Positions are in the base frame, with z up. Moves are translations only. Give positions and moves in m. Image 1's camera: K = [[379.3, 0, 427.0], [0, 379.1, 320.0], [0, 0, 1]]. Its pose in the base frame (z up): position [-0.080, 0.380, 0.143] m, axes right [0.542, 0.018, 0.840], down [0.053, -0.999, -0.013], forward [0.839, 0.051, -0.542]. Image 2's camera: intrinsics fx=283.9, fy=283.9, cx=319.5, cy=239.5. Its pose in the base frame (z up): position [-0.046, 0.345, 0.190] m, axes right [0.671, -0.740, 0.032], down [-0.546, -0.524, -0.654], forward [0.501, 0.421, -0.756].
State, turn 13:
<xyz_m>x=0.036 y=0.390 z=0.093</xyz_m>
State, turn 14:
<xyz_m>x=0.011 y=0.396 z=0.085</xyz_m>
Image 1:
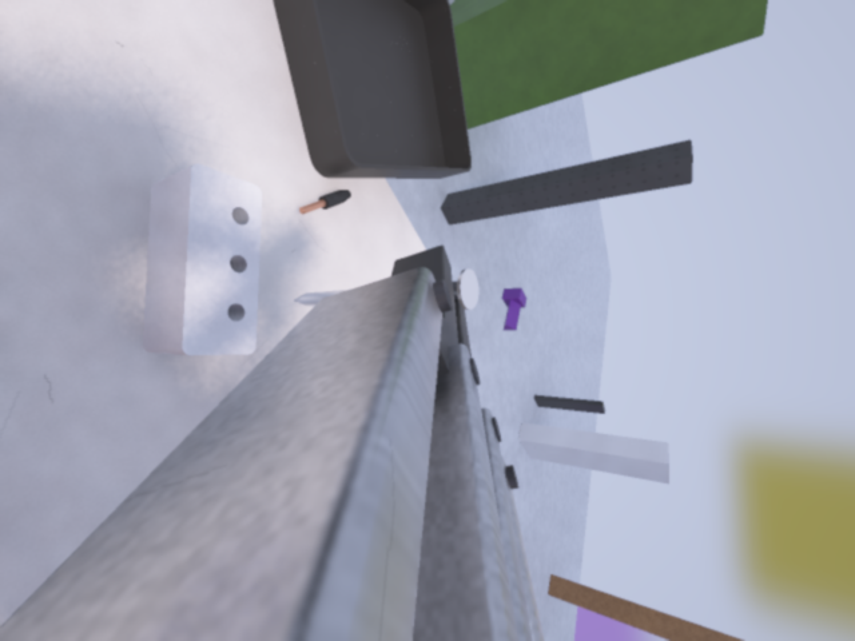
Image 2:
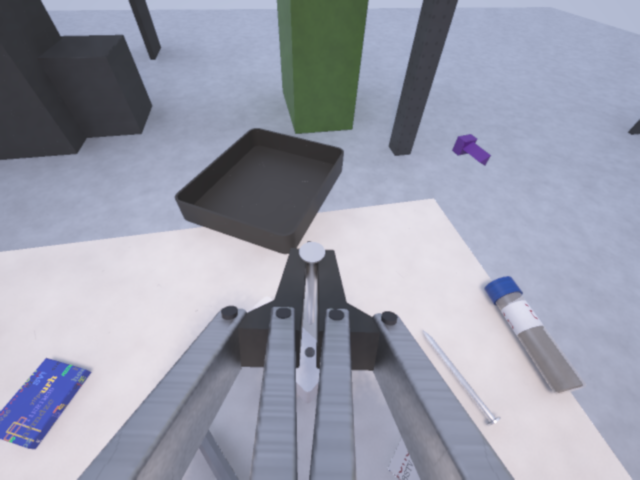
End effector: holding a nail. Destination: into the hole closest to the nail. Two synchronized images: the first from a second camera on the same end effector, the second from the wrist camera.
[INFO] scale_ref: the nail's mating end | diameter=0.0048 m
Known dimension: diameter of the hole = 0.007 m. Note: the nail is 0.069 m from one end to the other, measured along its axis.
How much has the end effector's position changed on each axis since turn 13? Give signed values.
x=-0.025 y=0.006 z=-0.008

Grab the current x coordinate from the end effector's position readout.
0.011

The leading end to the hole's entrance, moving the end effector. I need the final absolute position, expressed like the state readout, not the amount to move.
x=0.006 y=0.392 z=0.057
